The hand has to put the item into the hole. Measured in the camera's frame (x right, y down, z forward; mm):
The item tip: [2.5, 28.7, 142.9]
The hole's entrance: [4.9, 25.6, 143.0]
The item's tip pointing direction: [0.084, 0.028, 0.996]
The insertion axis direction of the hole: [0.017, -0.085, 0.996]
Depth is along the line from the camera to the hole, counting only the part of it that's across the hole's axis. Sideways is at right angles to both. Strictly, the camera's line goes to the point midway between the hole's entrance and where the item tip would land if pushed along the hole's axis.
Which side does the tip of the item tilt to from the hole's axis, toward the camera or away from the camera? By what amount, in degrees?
6.6° away
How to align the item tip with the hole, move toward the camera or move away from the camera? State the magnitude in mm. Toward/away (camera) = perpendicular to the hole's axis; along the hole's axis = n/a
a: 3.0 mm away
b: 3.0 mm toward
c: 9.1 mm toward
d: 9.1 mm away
b
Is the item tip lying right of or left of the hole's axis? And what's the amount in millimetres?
2.5 mm left
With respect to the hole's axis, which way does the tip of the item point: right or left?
right
